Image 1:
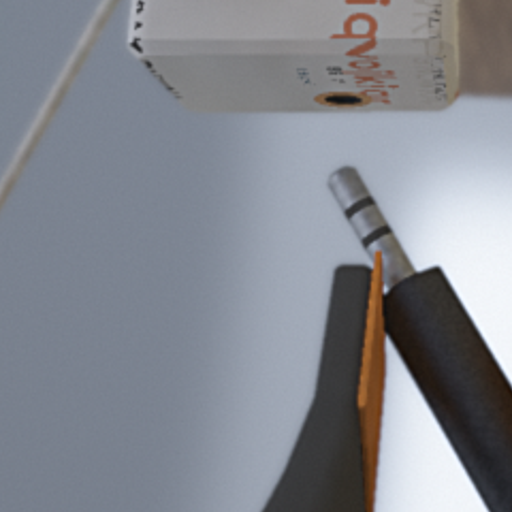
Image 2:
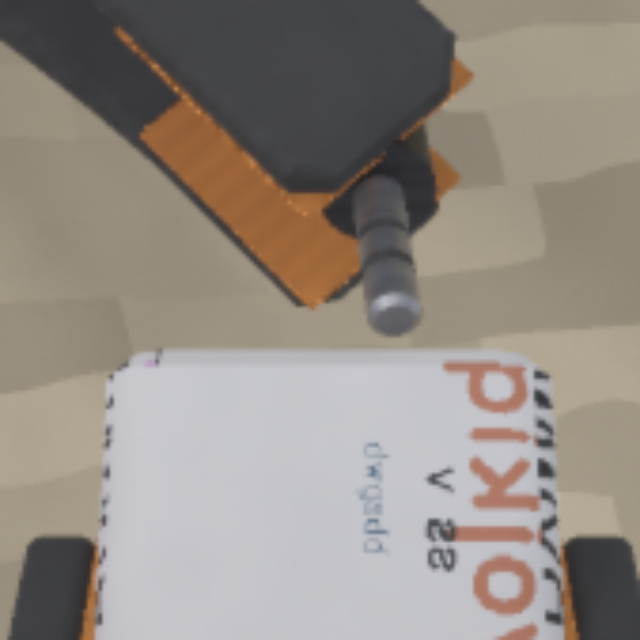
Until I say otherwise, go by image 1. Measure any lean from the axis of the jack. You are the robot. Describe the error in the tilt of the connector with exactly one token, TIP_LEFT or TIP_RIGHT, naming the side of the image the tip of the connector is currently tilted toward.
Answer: TIP_LEFT
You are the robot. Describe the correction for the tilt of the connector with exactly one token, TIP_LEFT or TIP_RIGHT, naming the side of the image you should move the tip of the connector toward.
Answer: TIP_RIGHT
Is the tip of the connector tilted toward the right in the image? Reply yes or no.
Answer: no
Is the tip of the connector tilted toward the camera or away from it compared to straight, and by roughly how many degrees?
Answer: Away from the camera, 8°
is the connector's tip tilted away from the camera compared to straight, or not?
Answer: yes
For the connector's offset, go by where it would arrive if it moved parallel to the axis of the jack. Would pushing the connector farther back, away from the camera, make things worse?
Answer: No
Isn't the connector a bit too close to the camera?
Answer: Yes
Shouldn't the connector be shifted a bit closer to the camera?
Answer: No
